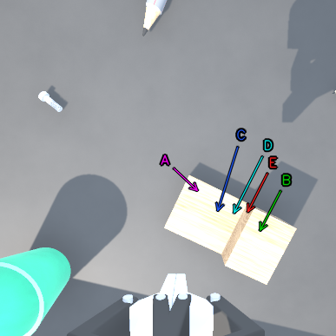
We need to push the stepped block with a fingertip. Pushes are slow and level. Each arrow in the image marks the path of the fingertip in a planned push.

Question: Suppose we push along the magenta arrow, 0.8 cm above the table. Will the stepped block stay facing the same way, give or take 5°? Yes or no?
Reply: Yes
